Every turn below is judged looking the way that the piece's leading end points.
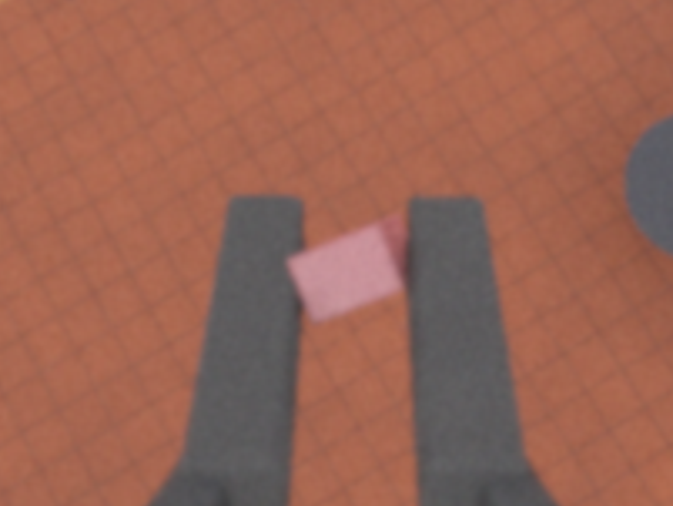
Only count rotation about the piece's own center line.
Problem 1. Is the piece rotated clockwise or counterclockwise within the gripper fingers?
counterclockwise
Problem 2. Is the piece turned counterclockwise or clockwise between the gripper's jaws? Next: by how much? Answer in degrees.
counterclockwise, 21.9 deg
